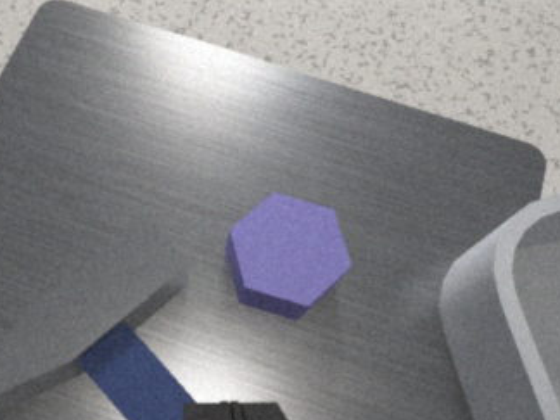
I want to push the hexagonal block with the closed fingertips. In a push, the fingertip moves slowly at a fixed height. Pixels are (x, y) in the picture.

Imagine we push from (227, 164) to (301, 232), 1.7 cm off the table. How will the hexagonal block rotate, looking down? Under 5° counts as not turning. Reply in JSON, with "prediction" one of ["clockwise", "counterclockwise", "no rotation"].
{"prediction": "clockwise"}
